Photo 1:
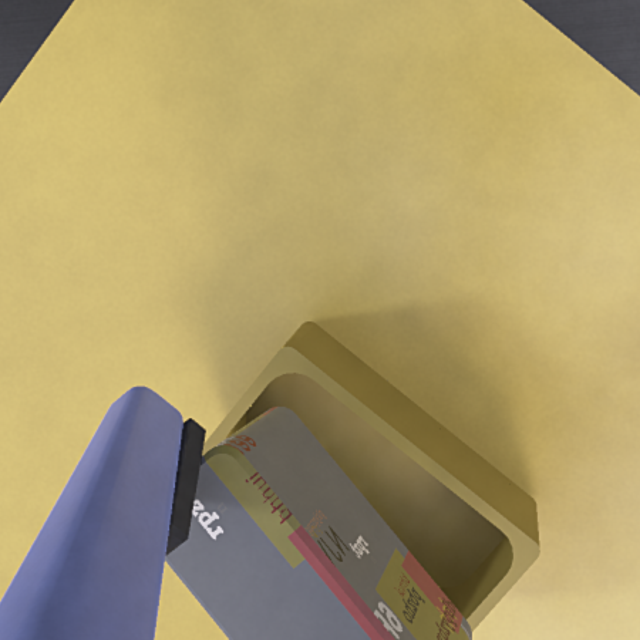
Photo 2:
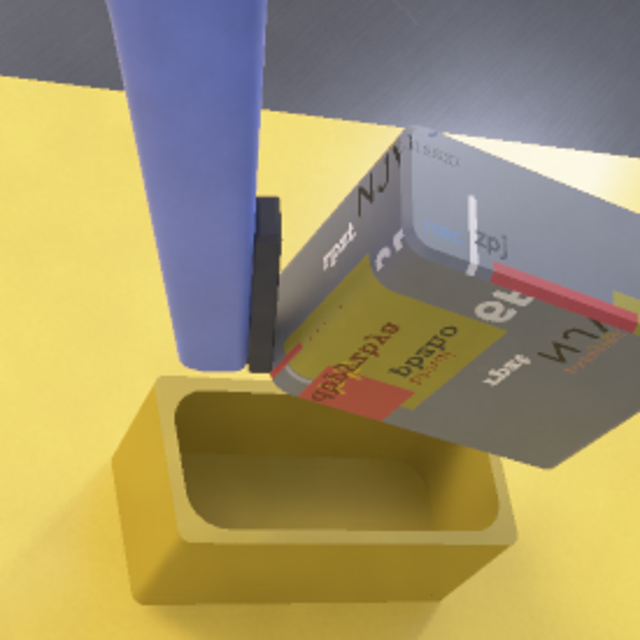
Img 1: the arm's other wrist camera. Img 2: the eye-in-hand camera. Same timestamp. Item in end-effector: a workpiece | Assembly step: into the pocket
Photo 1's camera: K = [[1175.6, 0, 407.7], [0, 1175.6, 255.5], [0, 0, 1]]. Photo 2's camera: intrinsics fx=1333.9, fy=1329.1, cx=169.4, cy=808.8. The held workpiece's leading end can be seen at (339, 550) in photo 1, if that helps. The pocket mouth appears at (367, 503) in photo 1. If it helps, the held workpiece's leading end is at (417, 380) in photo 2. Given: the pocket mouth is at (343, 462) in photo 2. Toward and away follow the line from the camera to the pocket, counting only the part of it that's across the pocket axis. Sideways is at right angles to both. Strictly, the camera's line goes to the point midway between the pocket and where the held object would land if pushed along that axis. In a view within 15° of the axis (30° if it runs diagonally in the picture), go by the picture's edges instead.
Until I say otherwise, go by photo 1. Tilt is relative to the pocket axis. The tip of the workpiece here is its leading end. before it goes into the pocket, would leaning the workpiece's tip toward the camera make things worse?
no
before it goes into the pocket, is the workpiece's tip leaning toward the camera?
no
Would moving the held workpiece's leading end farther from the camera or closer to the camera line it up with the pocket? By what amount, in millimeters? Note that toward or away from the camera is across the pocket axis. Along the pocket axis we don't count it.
1 mm closer
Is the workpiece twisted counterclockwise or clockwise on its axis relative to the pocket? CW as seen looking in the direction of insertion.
clockwise
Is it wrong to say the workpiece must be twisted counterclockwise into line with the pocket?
No
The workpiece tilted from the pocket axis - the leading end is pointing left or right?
right
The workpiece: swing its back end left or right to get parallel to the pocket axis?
right
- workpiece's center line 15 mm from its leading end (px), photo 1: (313, 589)
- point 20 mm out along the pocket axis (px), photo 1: (348, 562)
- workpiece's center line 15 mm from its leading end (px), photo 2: (507, 303)
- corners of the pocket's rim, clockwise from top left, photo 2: (168, 388), (477, 403), (505, 531), (192, 529)
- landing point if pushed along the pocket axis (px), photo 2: (349, 455)
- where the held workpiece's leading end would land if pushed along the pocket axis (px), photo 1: (356, 503)
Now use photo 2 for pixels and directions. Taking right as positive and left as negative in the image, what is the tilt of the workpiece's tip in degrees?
-6°
